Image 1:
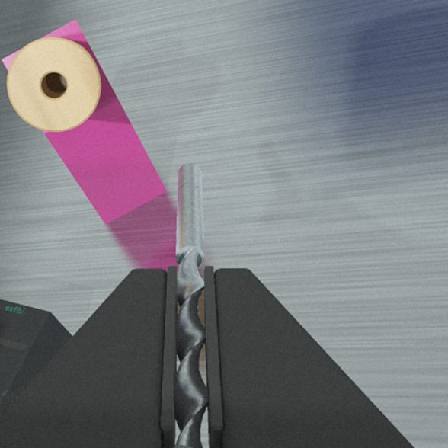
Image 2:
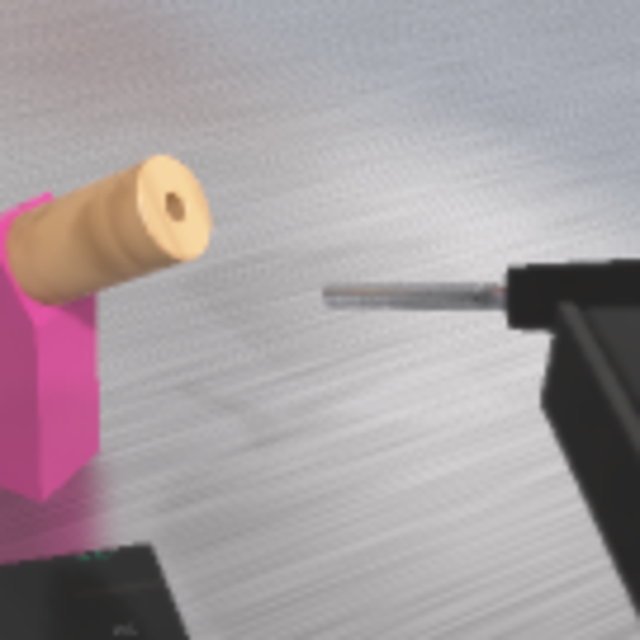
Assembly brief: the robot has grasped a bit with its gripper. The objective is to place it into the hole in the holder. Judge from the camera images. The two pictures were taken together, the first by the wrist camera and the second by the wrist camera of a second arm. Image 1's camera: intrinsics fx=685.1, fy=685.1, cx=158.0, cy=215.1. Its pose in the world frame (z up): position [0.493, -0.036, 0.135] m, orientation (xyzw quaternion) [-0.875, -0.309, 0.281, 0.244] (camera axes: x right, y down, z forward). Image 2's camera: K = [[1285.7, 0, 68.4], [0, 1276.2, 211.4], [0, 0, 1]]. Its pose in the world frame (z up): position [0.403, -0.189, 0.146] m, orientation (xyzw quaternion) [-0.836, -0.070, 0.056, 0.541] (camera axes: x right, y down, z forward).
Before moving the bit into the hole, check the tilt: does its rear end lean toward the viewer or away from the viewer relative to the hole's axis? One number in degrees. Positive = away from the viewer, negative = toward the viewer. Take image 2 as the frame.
-12

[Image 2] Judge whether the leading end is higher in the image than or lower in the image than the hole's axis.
Lower

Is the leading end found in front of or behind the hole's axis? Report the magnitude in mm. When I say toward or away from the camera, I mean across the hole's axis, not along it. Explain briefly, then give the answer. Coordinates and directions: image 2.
Leading end at (329, 295), hole at (176, 206)
Gap along the axis ≈ 9.4 mm
Pushed straight in, it lands at (284, 308)
Its miss has a component of 68.1 px away from the viewer
Scale that way ≈ 3.4 px/mm
Offset = 68.1 / 3.4 = 20.0 mm
Answer: Behind, 20.0 mm

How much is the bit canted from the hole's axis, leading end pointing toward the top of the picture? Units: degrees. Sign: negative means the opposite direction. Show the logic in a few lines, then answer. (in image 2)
Leading end at (329, 295)
30 mm back along its center line: (484, 296)
If it were straight, that would be at (493, 247)
The difference has a component of 42.4 px toward the bottom of the picture
At about 6.63 px/mm, that's 42.4 / 6.63 = 6.4 mm
Its rear end leans asin(6.4 / 30) = 12° that way, so its leading end points toward the top of the picture
Answer: 12
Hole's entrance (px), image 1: (54, 85)
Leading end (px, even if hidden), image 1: (189, 172)
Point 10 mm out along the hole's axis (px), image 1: (51, 88)
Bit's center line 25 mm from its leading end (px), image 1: (190, 241)
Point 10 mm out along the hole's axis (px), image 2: (224, 188)
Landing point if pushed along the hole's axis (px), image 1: (182, 164)
